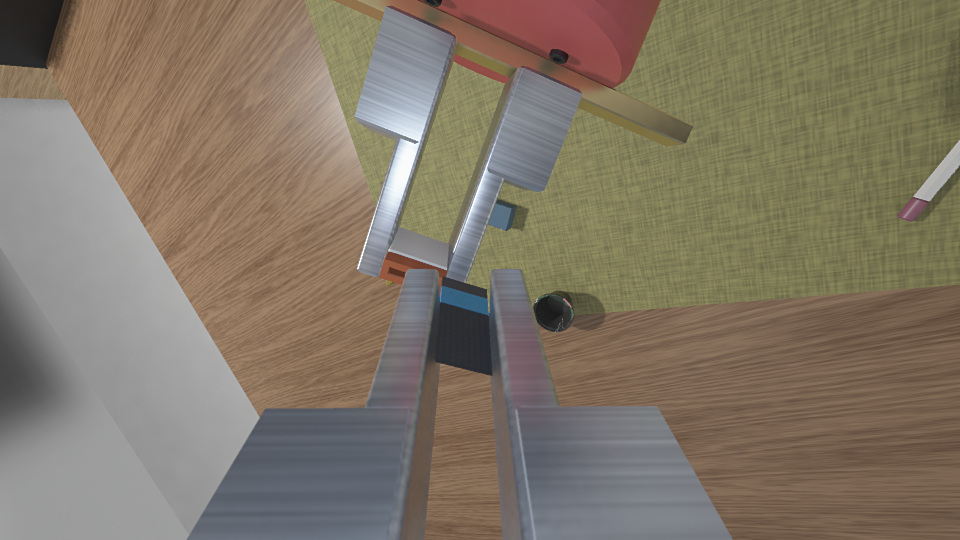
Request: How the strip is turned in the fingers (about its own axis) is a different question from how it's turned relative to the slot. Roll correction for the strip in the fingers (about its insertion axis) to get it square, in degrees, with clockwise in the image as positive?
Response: -20°
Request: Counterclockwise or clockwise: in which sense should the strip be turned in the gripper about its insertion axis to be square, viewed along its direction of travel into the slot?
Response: Counterclockwise
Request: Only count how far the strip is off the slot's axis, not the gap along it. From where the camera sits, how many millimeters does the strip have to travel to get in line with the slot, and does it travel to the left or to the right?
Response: 13.2 mm, to the left
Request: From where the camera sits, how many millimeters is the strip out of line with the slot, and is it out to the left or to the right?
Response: 13.2 mm, to the right
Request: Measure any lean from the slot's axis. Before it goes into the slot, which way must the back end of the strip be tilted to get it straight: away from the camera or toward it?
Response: The back end must be tilted 6° toward the camera.
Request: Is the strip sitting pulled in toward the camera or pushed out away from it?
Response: Pulled in toward the camera, 2.9 mm.
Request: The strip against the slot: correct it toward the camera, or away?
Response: away
